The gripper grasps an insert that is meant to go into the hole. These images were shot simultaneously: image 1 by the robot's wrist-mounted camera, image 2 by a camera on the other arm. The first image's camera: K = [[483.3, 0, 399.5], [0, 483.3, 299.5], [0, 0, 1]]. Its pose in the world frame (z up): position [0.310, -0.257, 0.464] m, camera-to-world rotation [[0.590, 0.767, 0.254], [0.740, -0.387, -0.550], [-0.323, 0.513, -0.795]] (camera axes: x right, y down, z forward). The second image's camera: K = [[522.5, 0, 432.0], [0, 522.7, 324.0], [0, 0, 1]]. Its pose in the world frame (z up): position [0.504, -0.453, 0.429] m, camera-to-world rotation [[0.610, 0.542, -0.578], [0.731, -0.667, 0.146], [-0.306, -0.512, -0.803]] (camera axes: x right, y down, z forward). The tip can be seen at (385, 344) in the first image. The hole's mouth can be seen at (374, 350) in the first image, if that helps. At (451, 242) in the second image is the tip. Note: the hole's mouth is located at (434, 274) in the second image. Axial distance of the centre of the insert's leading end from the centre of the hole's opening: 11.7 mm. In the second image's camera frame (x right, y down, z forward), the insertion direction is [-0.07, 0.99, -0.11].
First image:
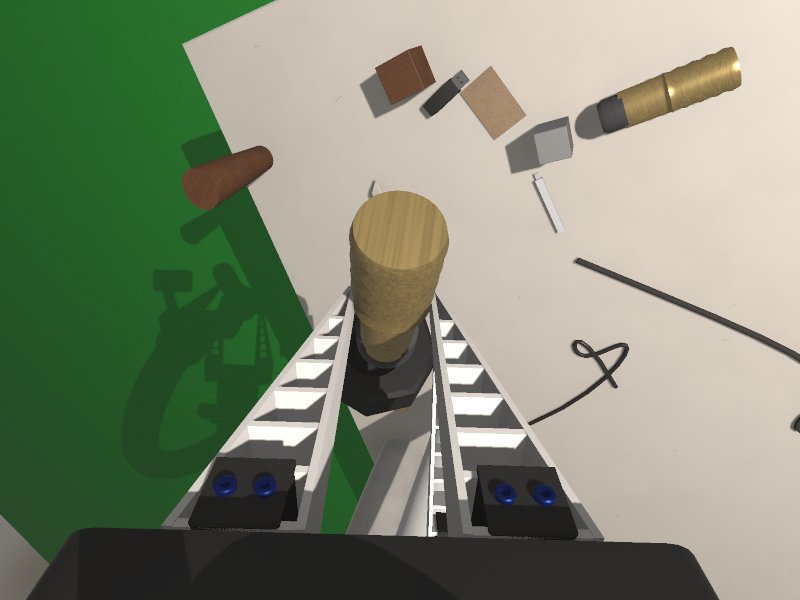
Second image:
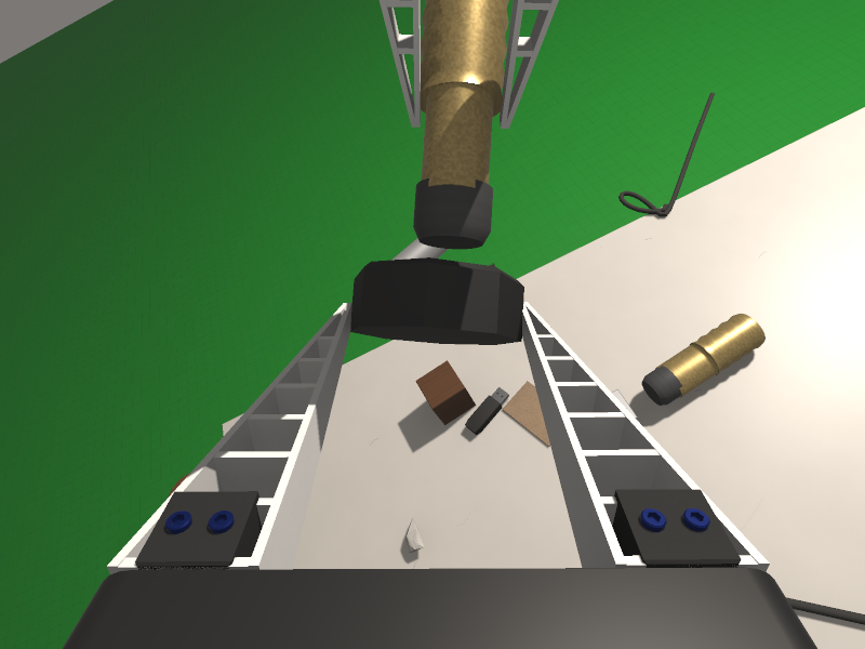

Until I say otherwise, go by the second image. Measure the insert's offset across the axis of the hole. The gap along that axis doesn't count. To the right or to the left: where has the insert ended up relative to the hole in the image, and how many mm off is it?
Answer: To the right, 5.3 mm
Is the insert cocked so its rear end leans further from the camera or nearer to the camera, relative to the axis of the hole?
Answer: Nearer
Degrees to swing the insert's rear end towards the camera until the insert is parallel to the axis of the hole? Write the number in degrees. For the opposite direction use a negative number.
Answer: -4
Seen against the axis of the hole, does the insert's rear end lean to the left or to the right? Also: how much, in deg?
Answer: 0°
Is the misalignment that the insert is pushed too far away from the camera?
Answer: No
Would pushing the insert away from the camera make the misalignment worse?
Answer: No
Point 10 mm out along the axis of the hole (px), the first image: (374, 341)
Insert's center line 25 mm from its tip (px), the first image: (388, 323)
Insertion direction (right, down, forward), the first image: [-0.08, 0.51, 0.86]
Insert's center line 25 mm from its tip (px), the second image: (455, 174)
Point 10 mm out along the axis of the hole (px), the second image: (436, 247)
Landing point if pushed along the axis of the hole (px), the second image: (449, 274)
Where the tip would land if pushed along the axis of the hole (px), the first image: (384, 354)
